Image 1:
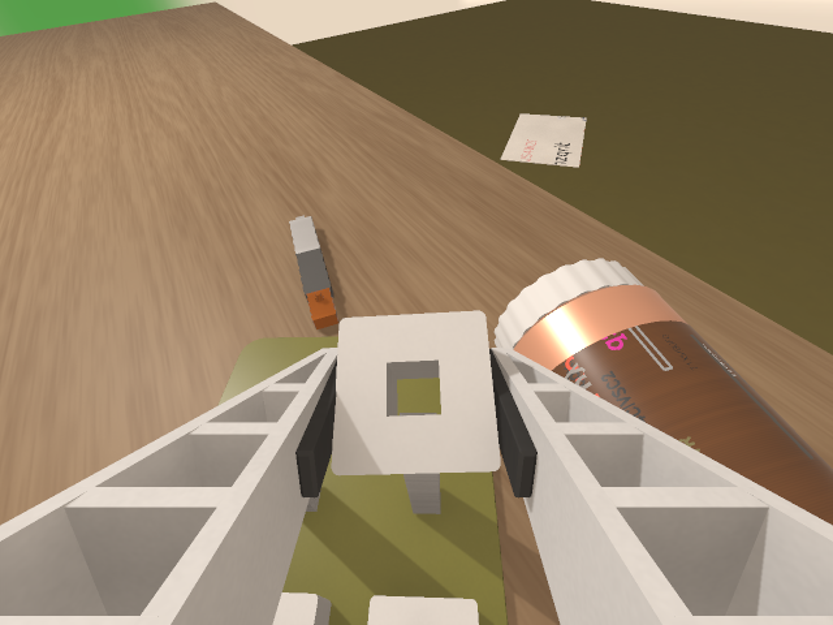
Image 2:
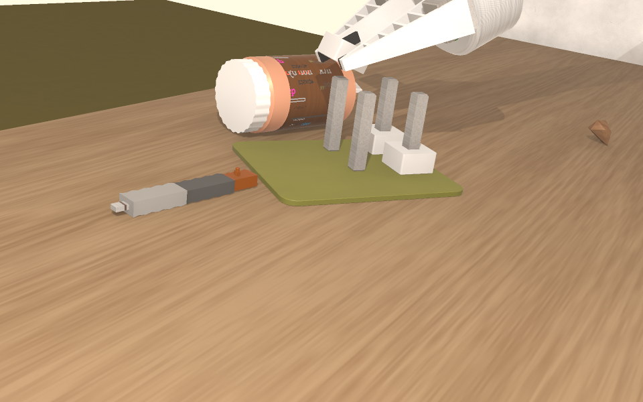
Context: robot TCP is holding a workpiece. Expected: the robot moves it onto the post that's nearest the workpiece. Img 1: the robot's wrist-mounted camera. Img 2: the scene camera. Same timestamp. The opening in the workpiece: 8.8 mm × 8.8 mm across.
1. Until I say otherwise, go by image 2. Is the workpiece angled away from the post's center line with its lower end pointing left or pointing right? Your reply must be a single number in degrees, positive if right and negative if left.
-18
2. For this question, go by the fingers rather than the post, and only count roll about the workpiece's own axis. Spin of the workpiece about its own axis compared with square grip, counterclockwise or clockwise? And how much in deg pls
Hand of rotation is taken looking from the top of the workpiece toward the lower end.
counterclockwise, 1°
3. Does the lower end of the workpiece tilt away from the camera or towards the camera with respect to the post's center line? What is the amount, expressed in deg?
towards, 9°
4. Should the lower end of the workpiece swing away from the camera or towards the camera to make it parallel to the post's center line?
away
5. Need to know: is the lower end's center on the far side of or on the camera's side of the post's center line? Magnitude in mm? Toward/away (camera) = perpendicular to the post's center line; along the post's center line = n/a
far side, 0.2 mm
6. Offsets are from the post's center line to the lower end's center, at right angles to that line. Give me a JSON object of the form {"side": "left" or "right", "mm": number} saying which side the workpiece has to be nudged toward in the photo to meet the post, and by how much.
{"side": "right", "mm": 1.8}
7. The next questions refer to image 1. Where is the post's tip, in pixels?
[416, 428]
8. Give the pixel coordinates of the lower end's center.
[419, 400]
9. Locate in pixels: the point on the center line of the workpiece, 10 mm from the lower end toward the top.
[415, 391]
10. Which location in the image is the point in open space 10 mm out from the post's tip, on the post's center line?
[413, 405]
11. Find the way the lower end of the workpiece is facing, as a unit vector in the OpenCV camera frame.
[0.08, 0.37, 0.93]
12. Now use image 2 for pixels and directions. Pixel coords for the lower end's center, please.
[339, 62]
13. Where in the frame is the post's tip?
[340, 76]
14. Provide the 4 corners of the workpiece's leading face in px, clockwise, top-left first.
[316, 50], [345, 64], [364, 74], [333, 60]
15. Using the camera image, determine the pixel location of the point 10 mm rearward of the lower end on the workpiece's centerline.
[346, 48]
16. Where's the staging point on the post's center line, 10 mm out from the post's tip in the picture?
[342, 61]
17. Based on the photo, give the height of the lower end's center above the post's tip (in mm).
9.3 mm
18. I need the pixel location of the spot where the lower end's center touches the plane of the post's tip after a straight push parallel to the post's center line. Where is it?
[338, 76]
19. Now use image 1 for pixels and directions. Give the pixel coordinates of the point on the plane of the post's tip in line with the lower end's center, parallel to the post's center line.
[421, 422]
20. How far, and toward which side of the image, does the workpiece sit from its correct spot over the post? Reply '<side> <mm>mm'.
right 1.2mm
